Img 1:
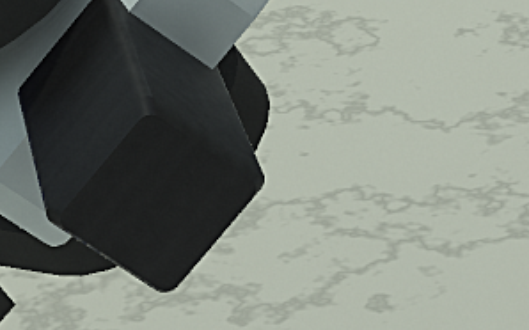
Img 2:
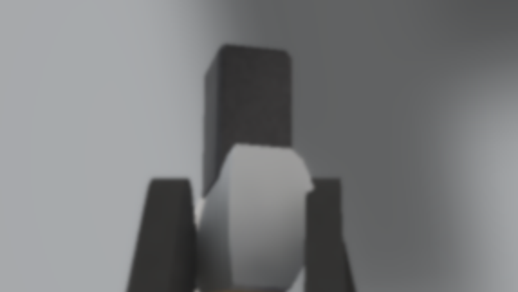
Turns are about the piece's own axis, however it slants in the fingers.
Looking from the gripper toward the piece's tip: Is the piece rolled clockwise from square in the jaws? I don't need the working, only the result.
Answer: yes
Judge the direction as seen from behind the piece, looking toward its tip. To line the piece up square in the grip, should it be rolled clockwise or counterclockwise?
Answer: counterclockwise
